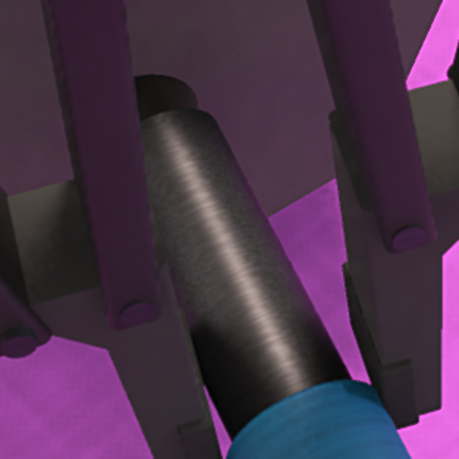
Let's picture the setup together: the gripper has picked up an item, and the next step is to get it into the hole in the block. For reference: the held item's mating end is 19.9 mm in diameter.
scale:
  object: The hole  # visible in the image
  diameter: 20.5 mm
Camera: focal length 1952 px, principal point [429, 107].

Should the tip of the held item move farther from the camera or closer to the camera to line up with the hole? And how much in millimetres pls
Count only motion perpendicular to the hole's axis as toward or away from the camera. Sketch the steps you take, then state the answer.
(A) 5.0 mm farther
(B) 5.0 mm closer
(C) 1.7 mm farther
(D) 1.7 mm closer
Tip at [160, 149], hole at [137, 117]
Gap along the axis ≈ 11.9 mm
Pushed straight in, it lands at [142, 95]
Its miss has a component of 19.5 px closer to the camera
Scale that way ≈ 3.91 px/mm
Offset = 19.5 / 3.91 = 5.0 mm
Answer: A
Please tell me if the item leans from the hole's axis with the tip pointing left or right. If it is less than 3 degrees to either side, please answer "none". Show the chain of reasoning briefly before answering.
Tip at [160, 149]
50 mm back along its center line: [291, 408]
If it were straight, that would be at [249, 408]
The difference has a component of 40.5 px right
At about 6.95 px/mm, that's 40.5 / 6.95 = 5.8 mm
Its back end leans asin(5.8 / 50) = 7° that way, so its tip points left
Answer: left
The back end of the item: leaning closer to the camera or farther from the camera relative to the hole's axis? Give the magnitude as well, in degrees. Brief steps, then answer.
If it were straight, the item would be seen about 52° from end-on
It's seen about 58° from end-on
Its back end leans 58 - 52 = 6° farther from the camera, so its tip points closer to the camera
Answer: 6 degrees farther
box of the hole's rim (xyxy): [76, 74, 197, 158]
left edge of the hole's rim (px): [77, 137]
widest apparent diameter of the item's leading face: 126 px
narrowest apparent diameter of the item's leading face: 66 px
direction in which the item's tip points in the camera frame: [-0.45, -0.75, 0.49]
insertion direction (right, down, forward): [-0.34, -0.73, 0.59]
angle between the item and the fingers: 97 degrees
